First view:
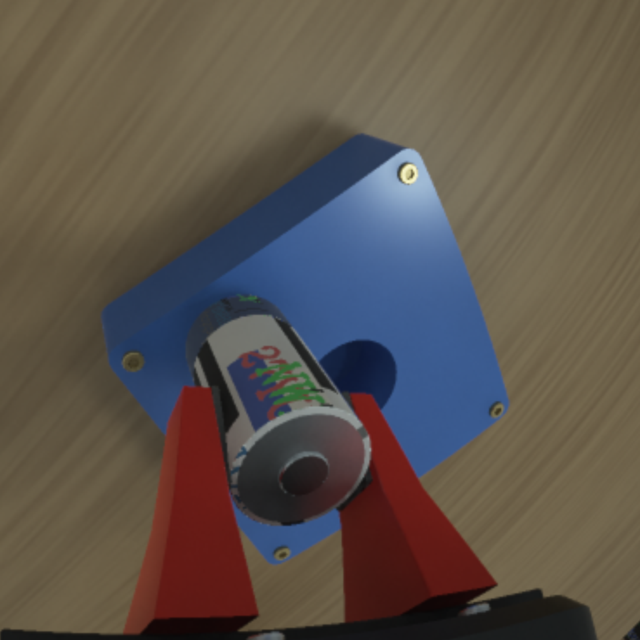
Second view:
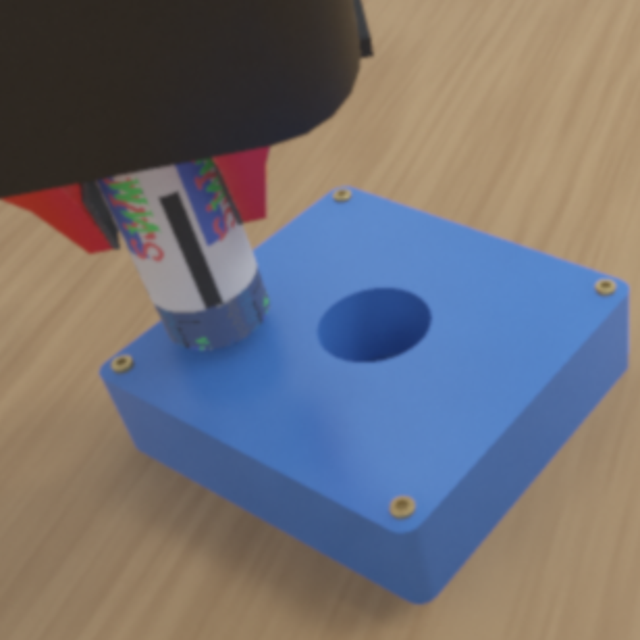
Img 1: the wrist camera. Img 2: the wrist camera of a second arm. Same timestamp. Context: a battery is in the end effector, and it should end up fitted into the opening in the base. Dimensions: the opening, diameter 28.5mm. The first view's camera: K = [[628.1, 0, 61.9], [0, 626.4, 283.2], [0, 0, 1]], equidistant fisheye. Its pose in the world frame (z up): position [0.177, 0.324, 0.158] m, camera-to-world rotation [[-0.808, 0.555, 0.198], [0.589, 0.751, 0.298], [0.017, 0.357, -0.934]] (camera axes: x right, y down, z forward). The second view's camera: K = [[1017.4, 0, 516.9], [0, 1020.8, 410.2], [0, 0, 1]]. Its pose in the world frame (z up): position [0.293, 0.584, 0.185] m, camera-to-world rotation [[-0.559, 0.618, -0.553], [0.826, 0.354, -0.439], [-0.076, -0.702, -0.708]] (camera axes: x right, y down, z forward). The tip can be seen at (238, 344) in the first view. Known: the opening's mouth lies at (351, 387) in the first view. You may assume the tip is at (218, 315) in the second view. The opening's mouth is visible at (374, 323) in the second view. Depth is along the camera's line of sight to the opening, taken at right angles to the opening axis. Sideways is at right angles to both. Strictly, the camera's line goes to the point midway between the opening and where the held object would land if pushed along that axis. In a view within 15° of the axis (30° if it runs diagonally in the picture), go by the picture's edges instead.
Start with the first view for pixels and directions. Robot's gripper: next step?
Move the battery 17 mm right and 35 mm away from the camera. Then slide it straight in.
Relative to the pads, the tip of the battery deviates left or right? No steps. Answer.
Right
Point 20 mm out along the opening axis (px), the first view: (383, 427)
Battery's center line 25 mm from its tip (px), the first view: (265, 398)
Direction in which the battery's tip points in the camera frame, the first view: [0.02, -0.35, 0.94]
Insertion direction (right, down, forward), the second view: [0.08, 0.70, 0.71]
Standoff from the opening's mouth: 3 mm
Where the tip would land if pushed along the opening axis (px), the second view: (222, 325)
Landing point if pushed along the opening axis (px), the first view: (234, 338)
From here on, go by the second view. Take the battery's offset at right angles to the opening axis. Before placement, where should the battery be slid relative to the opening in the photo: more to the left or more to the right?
It should be slid more to the right.
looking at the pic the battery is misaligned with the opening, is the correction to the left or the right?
to the right
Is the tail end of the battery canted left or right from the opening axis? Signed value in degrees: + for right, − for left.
-2
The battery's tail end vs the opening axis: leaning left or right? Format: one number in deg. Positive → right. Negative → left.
-2
